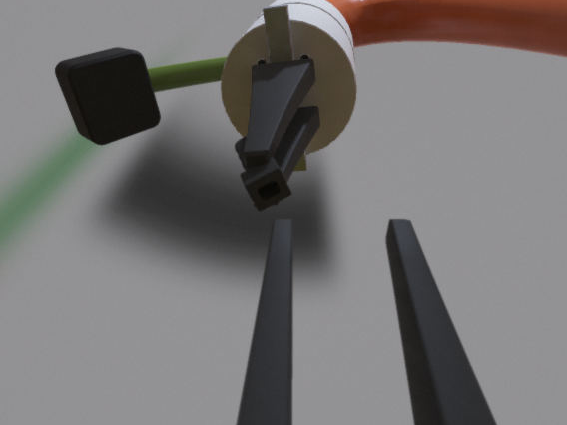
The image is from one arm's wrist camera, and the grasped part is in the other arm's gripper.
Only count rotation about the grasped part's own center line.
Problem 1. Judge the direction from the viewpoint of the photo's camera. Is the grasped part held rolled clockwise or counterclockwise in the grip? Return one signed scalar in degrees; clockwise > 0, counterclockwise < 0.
-16.1
